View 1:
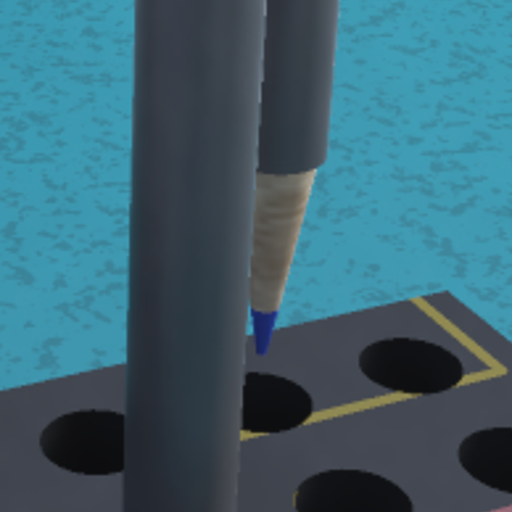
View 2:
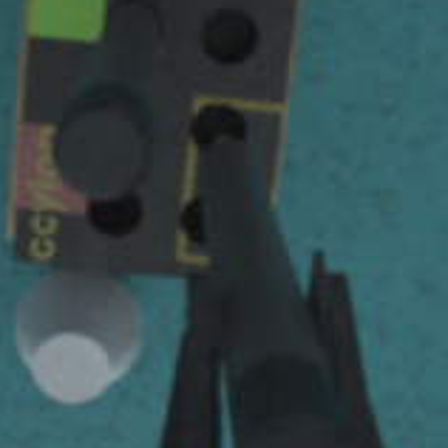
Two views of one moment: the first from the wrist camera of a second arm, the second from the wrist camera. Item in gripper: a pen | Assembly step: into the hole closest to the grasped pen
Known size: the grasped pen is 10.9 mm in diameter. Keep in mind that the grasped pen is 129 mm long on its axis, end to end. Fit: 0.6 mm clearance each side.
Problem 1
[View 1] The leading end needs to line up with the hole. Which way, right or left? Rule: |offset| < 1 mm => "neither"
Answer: neither
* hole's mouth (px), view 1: [259, 402]
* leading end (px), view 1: [261, 352]
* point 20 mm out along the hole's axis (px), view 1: [269, 244]
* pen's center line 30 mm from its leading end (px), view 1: [277, 103]
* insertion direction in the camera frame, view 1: [-0.01, 0.91, 0.42]
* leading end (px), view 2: [220, 137]
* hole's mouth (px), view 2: [218, 130]
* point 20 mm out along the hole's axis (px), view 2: [223, 153]
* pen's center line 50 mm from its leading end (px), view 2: [237, 208]
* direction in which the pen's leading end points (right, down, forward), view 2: [-0.03, -0.23, 0.97]
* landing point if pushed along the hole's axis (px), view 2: [219, 130]
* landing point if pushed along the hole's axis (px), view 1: [258, 401]
